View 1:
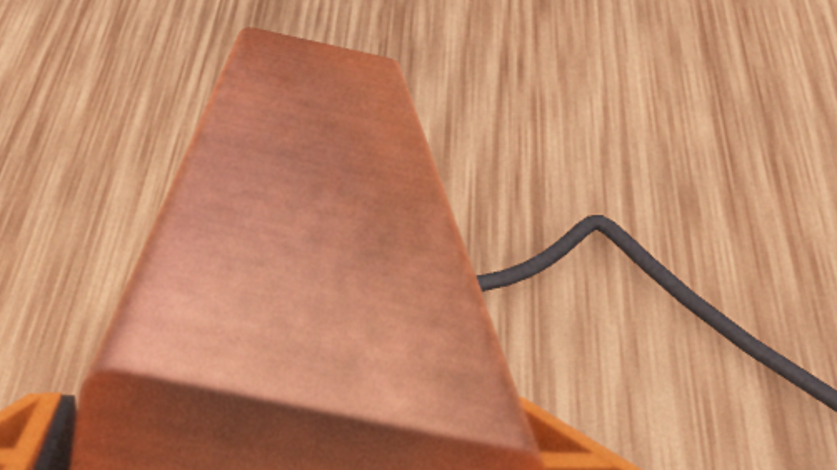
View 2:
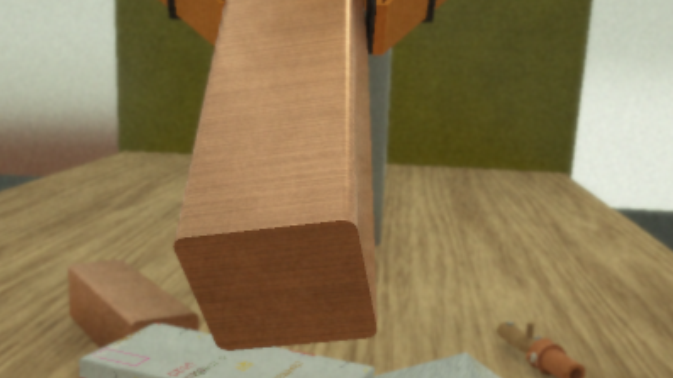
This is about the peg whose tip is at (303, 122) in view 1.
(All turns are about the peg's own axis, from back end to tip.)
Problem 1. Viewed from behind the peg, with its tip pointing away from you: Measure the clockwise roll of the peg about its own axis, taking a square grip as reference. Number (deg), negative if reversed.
12
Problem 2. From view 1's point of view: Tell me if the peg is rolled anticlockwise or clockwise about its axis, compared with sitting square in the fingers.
Clockwise
